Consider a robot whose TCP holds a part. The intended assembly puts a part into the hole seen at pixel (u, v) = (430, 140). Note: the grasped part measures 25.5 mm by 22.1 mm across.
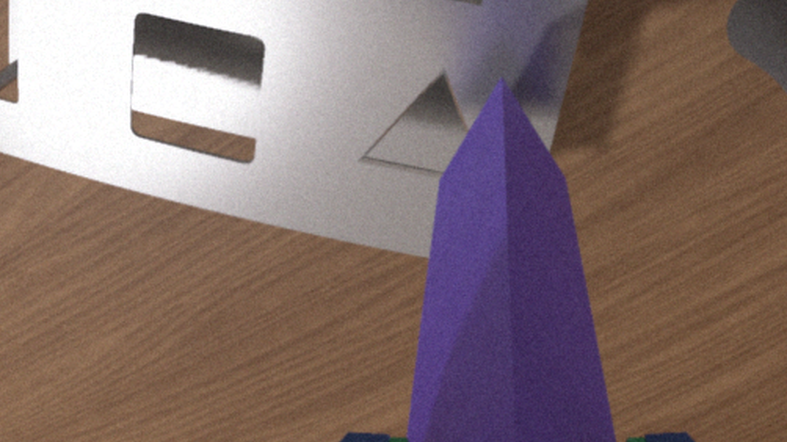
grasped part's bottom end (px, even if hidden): (502, 143)
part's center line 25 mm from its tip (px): (504, 201)
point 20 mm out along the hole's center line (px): (421, 184)
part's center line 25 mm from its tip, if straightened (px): (501, 207)
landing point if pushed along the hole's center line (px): (502, 111)
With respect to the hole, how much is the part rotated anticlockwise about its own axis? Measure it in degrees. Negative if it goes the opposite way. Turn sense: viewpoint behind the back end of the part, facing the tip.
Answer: 12
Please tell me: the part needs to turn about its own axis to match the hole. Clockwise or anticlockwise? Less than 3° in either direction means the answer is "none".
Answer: clockwise
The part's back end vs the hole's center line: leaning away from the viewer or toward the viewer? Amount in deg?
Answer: 3° toward
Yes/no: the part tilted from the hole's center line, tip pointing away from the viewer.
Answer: yes
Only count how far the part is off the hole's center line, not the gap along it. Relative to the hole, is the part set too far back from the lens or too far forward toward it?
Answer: Too far forward toward the lens, 8.9 mm.
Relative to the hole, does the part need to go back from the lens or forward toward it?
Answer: Back from the lens, 8.9 mm.
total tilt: 3°
